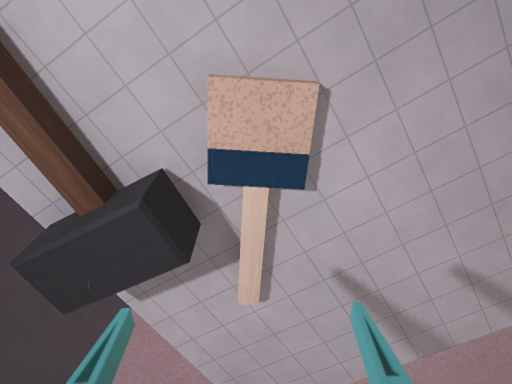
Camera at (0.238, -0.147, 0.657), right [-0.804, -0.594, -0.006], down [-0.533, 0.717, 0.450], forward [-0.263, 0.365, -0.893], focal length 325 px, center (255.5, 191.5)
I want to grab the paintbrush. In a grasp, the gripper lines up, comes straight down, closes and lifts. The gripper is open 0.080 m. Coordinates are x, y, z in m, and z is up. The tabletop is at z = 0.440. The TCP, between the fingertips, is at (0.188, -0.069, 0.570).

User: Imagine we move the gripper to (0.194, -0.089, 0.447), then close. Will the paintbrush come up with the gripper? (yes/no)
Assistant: yes

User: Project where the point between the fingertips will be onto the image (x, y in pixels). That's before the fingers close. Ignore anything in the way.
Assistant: (259, 149)

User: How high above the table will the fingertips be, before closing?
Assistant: 0.007 m
